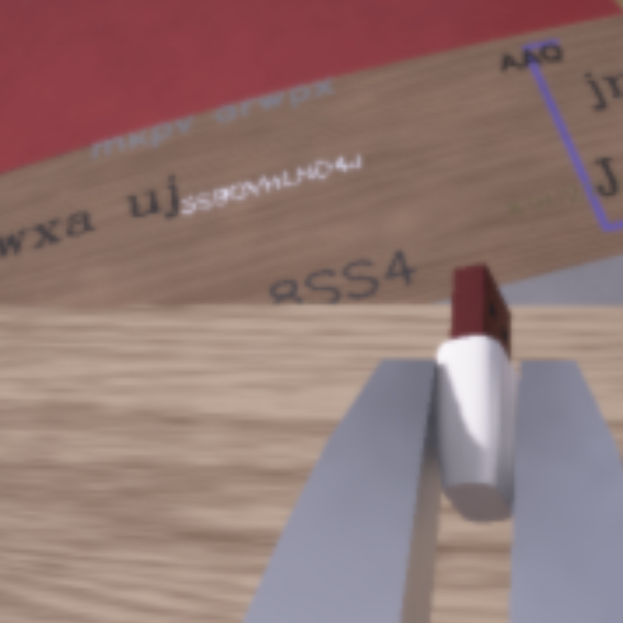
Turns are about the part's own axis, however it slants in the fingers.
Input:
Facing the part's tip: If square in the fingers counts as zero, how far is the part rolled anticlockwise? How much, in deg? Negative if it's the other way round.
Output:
-15
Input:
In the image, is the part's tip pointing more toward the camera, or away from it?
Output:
Away
